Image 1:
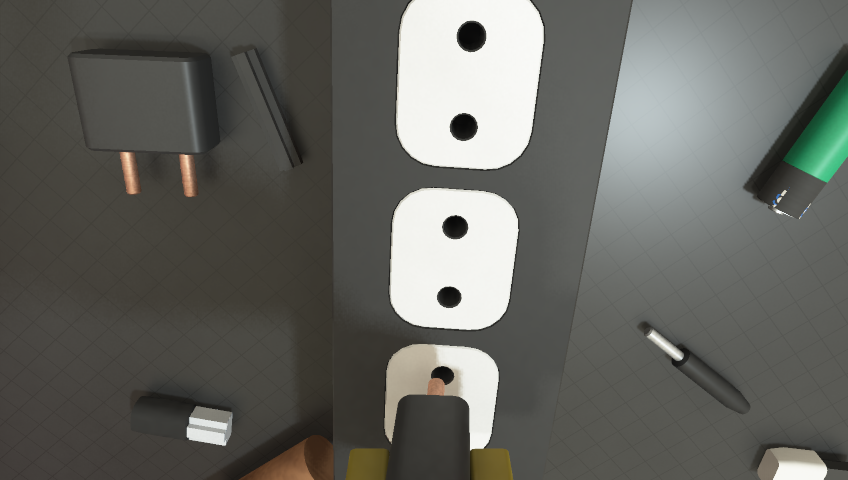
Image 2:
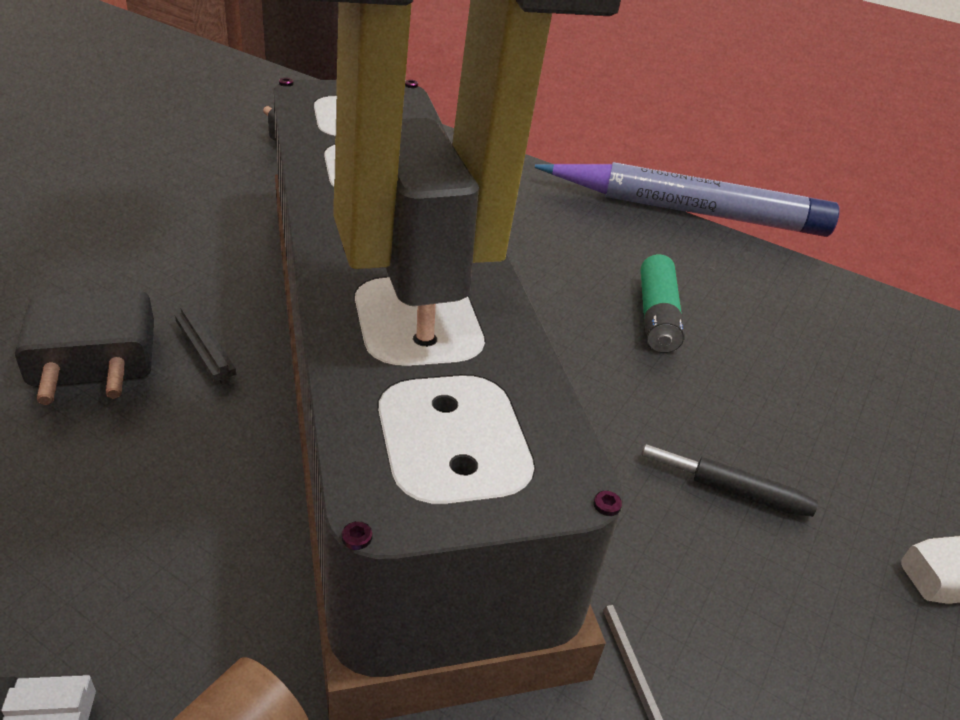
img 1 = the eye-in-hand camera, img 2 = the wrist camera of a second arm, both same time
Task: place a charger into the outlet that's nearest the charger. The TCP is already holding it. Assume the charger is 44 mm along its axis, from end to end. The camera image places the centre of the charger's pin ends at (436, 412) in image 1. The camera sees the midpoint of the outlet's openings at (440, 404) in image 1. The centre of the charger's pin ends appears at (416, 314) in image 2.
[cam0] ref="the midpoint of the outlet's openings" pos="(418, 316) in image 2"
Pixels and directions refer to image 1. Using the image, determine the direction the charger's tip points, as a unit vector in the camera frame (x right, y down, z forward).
[0.06, -0.40, 0.92]

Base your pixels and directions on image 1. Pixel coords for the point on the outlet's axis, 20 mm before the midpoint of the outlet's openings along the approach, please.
(439, 457)

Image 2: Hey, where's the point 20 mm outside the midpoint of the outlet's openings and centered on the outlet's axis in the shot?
(422, 250)

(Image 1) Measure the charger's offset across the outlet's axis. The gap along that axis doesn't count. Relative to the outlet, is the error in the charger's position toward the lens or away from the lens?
Away from the lens

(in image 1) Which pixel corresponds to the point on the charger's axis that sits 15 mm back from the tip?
(433, 451)

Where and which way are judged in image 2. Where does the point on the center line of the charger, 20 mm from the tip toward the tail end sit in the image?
(418, 247)

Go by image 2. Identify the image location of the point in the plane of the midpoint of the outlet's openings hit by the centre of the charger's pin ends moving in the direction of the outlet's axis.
(415, 319)

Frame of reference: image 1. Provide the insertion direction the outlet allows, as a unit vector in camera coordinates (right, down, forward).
[0.03, -0.40, 0.92]

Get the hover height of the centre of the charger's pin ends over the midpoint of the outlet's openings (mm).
1.7

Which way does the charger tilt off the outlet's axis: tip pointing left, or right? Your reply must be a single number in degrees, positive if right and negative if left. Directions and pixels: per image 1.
2

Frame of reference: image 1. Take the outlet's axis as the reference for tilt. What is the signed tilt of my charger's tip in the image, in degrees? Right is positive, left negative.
2°

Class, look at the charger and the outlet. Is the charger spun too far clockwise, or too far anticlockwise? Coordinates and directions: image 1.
anticlockwise

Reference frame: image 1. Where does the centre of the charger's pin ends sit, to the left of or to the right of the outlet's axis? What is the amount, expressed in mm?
1.0 mm left

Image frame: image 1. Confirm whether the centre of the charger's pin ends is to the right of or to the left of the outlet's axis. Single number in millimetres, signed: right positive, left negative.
-1.0

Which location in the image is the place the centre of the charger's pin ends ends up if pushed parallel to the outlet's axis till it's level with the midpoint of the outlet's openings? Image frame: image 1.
(436, 407)

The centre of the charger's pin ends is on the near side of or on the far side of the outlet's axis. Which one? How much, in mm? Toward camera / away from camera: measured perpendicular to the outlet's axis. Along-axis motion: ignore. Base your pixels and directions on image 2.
1.5 mm to the near side

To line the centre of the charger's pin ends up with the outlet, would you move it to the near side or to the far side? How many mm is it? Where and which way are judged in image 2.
1.5 mm to the far side
